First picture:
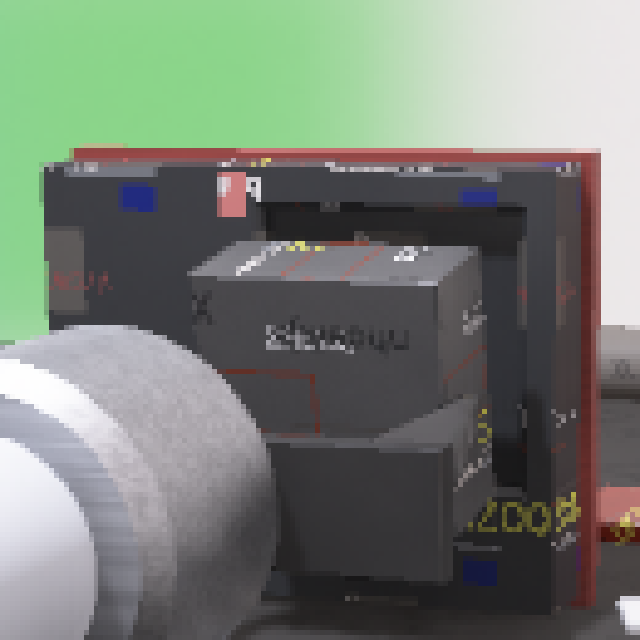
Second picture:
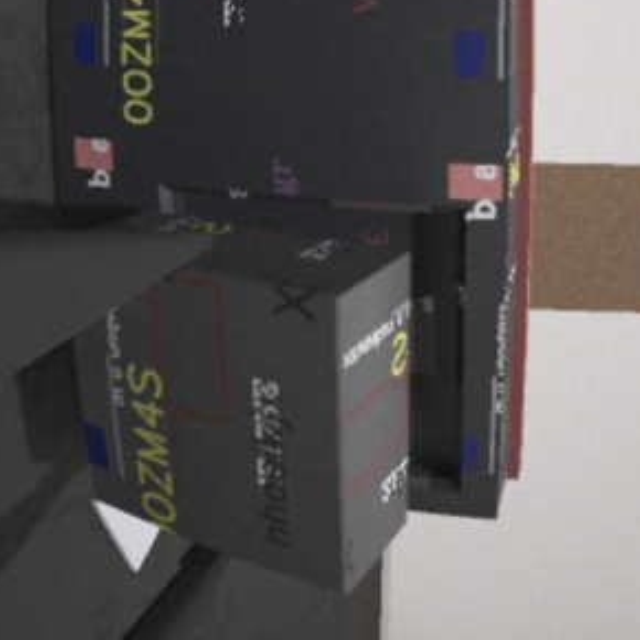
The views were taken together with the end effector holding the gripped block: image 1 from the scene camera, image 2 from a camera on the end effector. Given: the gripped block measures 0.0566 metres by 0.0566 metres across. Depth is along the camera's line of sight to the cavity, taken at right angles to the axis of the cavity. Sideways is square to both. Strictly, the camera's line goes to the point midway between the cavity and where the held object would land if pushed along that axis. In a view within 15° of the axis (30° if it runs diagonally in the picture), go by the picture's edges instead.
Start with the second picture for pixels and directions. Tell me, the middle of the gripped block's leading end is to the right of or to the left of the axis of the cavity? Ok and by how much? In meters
0.002 m left

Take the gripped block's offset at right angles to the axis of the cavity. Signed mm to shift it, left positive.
-2 mm

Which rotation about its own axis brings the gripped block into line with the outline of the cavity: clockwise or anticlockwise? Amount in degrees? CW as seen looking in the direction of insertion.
0.0 deg
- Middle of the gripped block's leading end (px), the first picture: [368, 367]
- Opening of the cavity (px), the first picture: [388, 348]
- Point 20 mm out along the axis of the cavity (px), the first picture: [356, 361]
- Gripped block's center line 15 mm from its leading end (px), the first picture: [341, 389]
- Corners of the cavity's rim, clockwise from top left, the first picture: [260, 210], [517, 214], [517, 489], [266, 474]
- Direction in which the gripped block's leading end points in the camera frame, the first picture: [0.39, -0.39, 0.84]
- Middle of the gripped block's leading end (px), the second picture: [275, 367]
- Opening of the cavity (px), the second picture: [307, 346]
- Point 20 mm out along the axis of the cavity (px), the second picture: [272, 388]
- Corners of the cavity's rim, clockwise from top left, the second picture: [167, 193], [455, 216], [452, 485], [188, 443]
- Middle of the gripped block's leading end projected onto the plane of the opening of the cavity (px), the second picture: [296, 343]
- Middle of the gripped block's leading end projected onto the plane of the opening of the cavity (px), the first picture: [386, 359]
